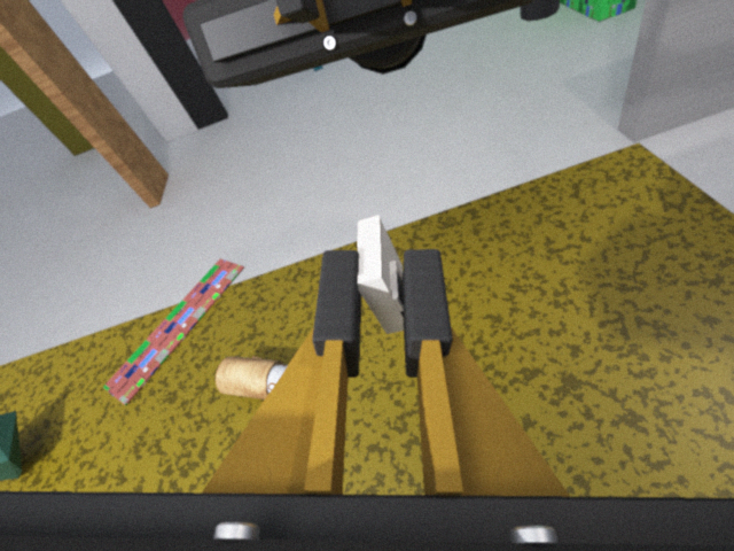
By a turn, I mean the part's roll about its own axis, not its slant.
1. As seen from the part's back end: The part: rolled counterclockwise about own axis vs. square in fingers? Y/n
Yes
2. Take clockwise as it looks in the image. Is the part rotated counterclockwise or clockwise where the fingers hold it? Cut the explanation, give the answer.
Counterclockwise
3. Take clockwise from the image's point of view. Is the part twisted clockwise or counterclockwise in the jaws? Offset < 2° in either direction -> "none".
Counterclockwise
